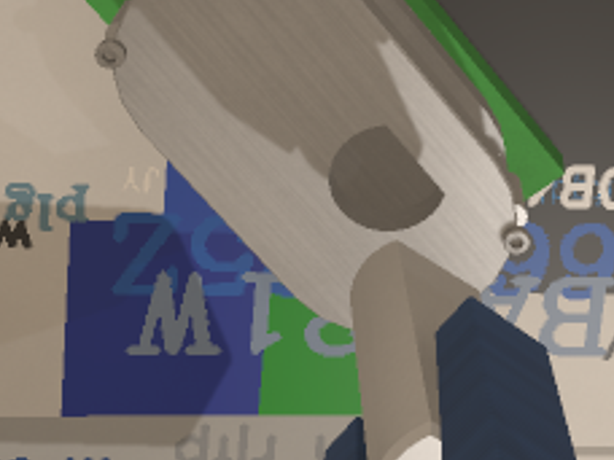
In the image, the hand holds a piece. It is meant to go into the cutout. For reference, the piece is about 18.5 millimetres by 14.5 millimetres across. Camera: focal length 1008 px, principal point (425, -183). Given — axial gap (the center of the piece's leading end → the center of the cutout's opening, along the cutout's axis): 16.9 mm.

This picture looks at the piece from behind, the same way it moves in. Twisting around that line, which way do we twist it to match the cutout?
Clockwise.

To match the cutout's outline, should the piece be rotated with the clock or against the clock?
with

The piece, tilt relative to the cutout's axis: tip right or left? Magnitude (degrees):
Left, 7 degrees

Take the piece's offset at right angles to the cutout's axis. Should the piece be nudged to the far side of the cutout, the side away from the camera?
No

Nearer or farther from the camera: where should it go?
nearer

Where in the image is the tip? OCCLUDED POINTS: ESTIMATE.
(414, 288)

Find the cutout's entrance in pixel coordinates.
(388, 179)

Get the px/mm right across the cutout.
6.4

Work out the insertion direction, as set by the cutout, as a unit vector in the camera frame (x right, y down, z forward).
[-0.03, -0.23, 0.97]

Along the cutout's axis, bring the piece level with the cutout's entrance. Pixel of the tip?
(412, 215)
